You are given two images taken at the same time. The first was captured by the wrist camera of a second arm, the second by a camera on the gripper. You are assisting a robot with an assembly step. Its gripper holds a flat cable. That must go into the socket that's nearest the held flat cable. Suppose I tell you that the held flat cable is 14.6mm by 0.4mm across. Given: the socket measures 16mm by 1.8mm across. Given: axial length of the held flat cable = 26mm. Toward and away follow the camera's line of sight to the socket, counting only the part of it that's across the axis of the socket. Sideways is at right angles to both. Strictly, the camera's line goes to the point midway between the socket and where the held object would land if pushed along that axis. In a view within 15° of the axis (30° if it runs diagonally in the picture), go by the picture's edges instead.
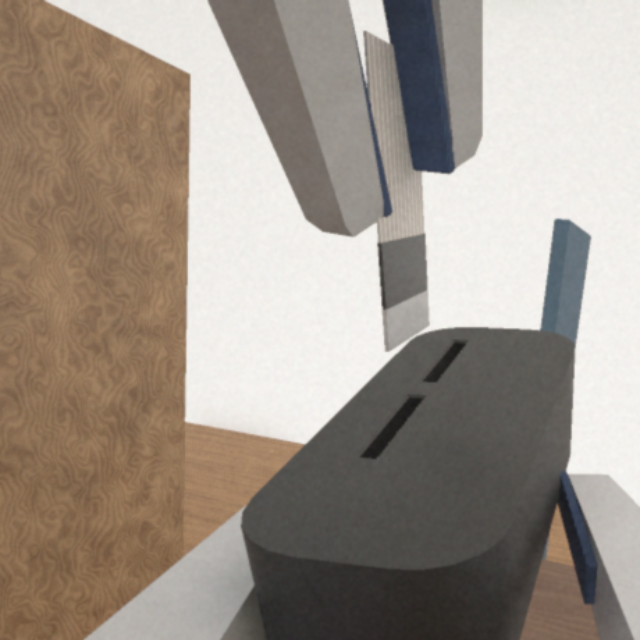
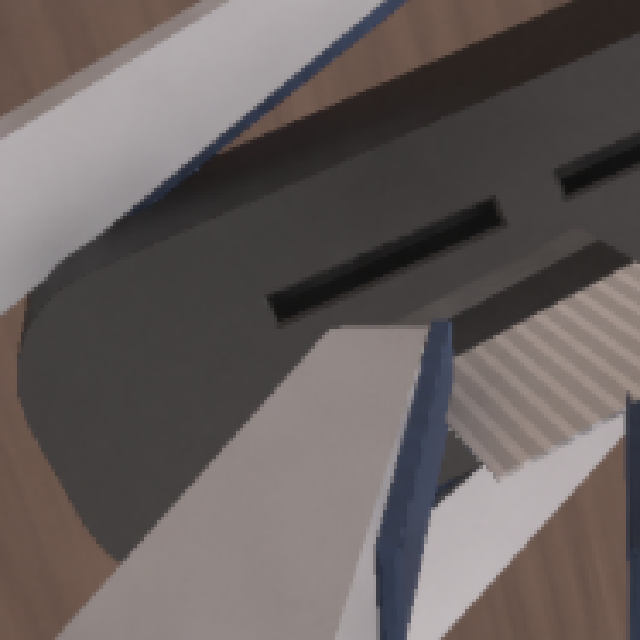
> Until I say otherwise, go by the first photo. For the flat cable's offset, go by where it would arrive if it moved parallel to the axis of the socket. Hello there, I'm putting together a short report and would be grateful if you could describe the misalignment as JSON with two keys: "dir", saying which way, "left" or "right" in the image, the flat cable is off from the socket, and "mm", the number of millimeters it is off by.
{"dir": "right", "mm": 2.4}

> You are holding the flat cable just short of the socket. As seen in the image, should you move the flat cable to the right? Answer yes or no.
No

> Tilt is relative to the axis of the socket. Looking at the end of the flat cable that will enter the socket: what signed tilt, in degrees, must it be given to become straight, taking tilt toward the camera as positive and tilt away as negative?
-7°

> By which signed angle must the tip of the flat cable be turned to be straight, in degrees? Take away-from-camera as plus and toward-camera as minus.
+7°

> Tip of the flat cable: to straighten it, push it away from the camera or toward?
Away

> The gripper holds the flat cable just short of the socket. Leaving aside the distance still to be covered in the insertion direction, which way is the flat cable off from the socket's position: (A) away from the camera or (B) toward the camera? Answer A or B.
A

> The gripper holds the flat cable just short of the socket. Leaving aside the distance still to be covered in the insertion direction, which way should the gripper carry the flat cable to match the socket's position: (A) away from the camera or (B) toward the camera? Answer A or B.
B

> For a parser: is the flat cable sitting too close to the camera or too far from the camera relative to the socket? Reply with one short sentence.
It is too far from the camera.
